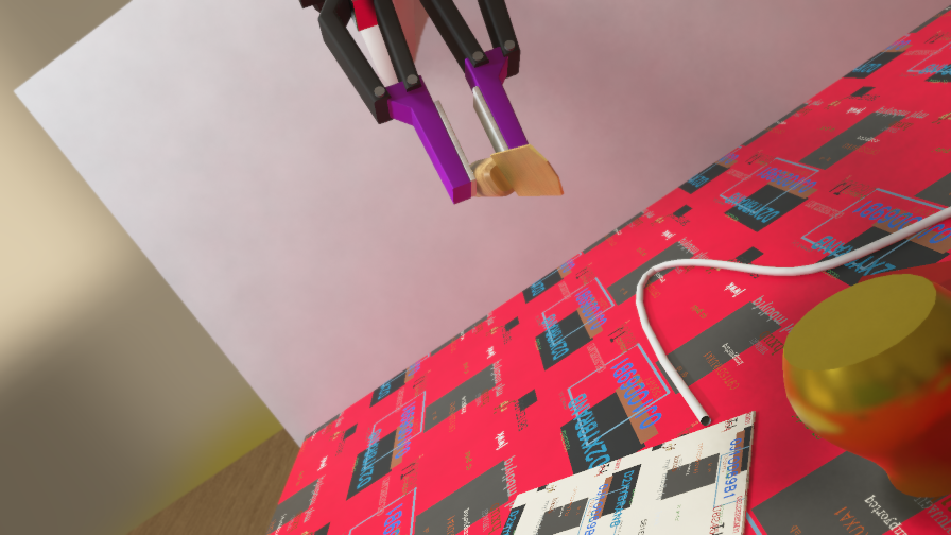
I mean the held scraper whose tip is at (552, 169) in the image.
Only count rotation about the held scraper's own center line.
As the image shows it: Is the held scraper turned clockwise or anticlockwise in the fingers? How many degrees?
15 deg anticlockwise
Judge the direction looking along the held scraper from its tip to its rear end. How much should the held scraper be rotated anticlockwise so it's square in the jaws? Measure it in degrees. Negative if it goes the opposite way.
-15
